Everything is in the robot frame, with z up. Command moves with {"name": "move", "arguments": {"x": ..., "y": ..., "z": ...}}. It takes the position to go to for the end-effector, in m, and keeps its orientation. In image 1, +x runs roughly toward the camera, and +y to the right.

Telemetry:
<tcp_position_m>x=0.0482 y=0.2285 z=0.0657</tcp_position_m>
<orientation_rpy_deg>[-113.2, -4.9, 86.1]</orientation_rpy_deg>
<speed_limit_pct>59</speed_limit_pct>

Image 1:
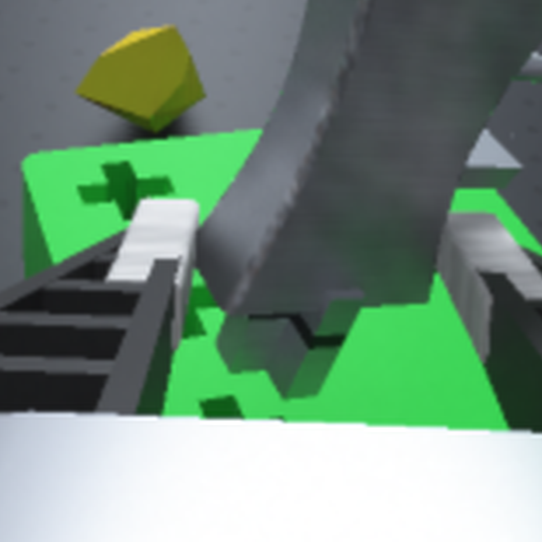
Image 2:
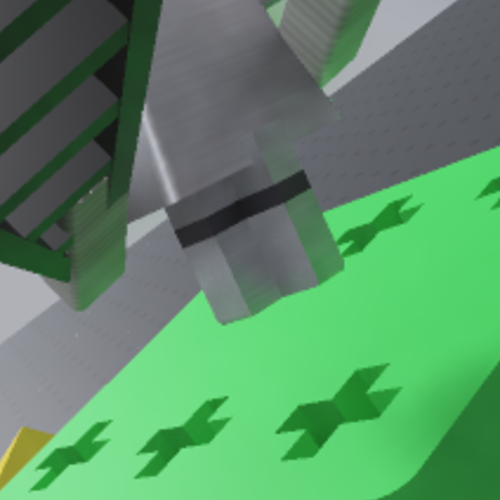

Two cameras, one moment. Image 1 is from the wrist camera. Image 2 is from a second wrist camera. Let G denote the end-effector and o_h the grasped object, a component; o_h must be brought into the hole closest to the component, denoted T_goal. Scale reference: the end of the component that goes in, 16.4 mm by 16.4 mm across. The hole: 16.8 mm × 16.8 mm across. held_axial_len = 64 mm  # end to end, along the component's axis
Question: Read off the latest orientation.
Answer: [-113.2, -4.9, 86.1]
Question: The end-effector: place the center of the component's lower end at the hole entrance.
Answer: {"name": "move", "arguments": {"x": 0.0517, "y": 0.2247, "z": 0.0521}}
